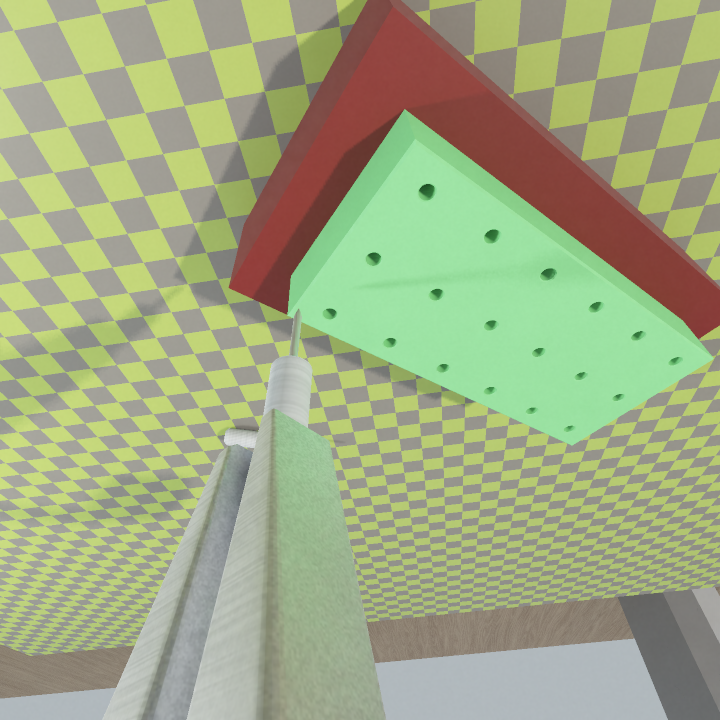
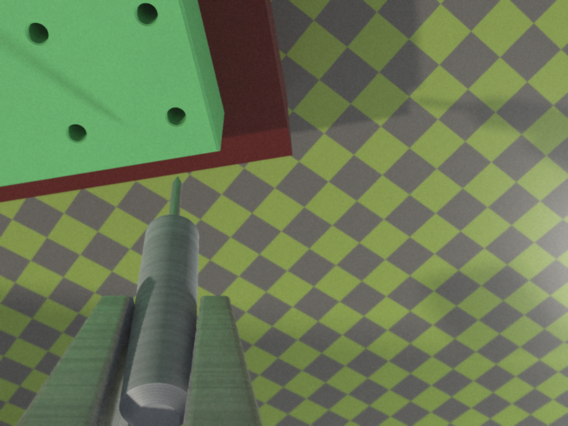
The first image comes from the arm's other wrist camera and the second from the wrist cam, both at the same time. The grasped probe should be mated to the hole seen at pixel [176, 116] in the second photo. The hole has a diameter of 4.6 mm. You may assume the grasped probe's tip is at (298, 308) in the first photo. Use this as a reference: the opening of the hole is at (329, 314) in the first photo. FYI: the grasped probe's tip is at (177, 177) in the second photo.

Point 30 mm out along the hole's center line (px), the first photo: (330, 383)
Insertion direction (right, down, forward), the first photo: [-0.05, -0.71, 0.70]
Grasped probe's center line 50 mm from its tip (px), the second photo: (164, 325)
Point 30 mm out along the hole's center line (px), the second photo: (159, 182)
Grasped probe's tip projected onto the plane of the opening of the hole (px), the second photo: (180, 162)
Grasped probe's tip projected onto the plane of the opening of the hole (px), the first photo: (299, 294)
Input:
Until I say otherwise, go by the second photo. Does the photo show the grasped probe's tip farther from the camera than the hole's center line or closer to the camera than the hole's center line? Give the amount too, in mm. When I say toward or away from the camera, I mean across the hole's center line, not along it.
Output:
Farther, 11.8 mm
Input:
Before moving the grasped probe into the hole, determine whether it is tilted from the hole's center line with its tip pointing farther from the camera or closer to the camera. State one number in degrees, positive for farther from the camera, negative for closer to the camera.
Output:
1
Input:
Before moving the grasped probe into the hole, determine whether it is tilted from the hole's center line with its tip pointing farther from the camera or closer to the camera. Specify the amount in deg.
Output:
Farther, 1 degree
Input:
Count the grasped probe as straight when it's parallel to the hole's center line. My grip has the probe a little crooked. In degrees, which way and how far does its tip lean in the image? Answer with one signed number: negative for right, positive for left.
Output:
3°
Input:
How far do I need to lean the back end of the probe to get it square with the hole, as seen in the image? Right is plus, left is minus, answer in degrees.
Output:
-3°
